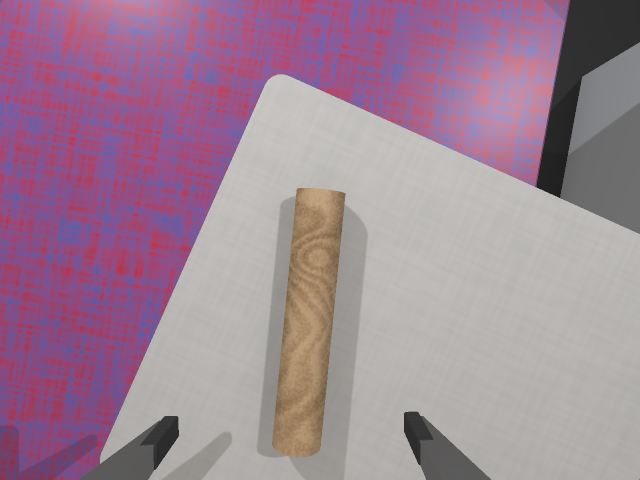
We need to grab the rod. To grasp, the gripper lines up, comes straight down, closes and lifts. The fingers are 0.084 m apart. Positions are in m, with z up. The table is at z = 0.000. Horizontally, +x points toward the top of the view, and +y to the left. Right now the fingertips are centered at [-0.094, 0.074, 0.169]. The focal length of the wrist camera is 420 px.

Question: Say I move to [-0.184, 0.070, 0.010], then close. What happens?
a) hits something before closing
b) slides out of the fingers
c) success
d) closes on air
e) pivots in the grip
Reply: d
